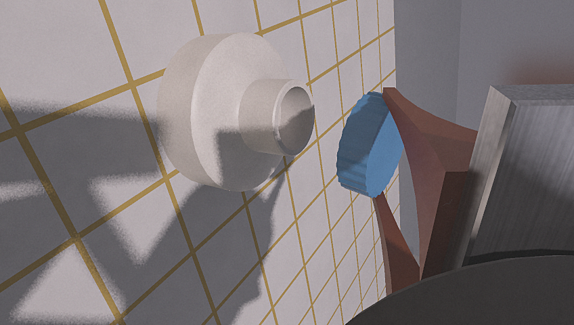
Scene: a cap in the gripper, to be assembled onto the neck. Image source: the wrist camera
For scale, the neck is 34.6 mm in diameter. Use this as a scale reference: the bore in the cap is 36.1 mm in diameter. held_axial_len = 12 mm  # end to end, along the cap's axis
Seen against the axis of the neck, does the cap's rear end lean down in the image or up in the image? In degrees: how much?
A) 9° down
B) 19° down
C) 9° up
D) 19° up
A

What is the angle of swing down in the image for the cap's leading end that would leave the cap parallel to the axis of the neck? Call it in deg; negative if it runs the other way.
9

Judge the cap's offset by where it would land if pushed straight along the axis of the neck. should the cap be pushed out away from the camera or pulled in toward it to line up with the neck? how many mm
pulled in toward the camera, 1.4 mm

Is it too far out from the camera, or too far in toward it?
Too far out from the camera, 1.4 mm.

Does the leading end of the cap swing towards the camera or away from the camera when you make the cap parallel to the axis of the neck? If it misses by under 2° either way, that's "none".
none

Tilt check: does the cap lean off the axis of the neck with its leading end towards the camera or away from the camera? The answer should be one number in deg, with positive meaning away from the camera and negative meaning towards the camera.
-1

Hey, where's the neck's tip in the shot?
(296, 118)

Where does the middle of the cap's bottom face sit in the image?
(360, 140)

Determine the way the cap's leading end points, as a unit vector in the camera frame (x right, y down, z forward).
[-0.81, -0.28, 0.52]

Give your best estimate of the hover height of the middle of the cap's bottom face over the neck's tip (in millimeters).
31.2 mm

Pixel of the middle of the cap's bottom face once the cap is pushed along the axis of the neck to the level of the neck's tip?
(296, 133)
